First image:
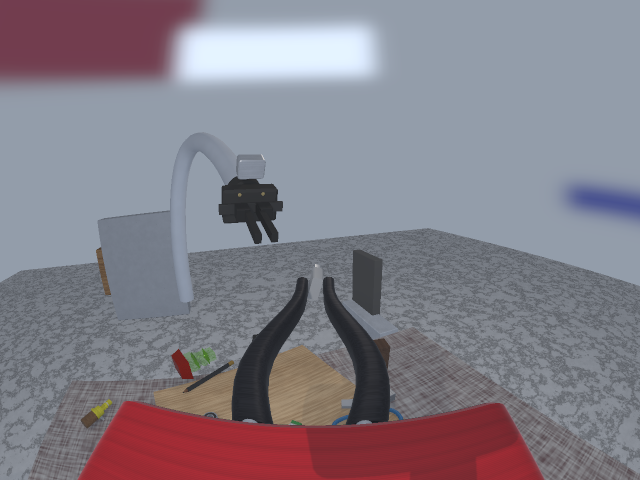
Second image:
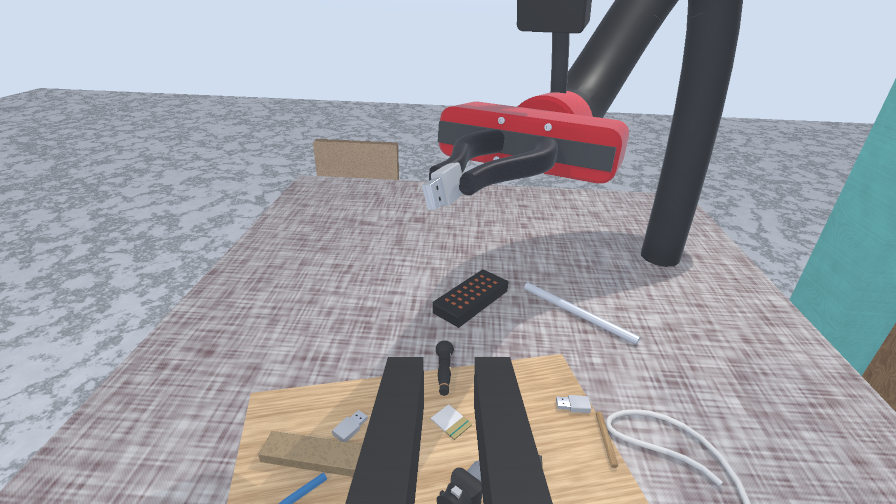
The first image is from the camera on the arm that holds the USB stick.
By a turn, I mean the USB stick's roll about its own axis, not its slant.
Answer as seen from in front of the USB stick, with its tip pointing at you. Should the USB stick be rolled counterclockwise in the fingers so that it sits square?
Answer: No
